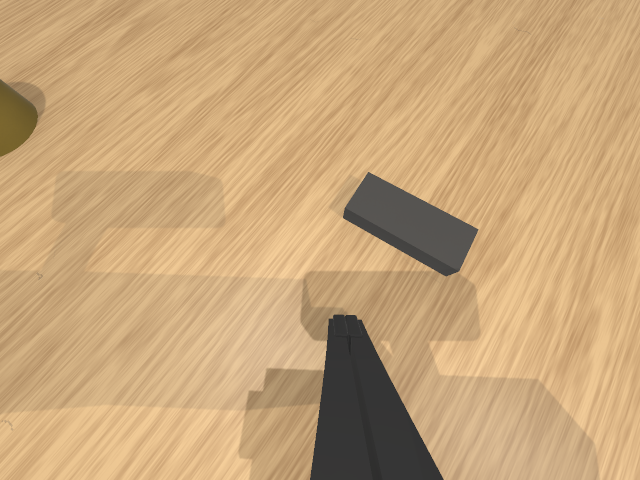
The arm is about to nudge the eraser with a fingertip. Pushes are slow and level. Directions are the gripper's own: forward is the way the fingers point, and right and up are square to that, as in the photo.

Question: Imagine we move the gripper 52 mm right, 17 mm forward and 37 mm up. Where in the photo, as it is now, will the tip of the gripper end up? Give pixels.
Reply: [453, 247]

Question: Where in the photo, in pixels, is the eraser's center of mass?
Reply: [406, 223]

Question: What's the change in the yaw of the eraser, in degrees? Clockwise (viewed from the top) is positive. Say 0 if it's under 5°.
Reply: -31

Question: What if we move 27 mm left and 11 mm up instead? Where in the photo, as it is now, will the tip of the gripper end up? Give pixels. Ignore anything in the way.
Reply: [282, 305]

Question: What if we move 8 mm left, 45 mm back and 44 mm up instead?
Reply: [332, 243]
